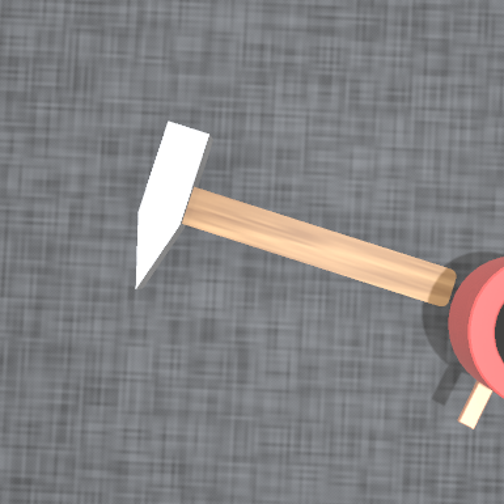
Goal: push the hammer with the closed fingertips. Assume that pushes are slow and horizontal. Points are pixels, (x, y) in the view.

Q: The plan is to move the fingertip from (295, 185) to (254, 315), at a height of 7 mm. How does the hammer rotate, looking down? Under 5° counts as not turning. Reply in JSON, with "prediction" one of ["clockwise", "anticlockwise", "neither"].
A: {"prediction": "clockwise"}
